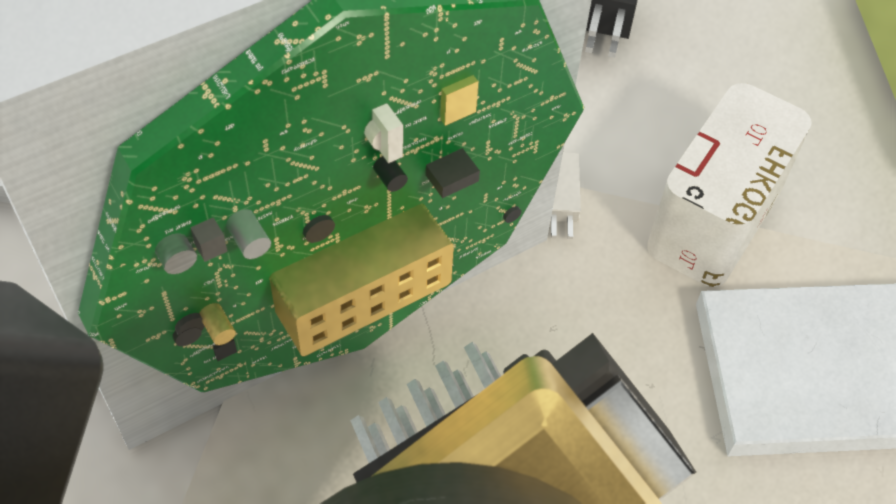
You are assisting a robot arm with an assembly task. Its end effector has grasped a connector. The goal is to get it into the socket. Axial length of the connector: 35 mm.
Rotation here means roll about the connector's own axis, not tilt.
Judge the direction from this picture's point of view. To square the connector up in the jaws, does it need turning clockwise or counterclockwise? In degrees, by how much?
Clockwise, 2 degrees
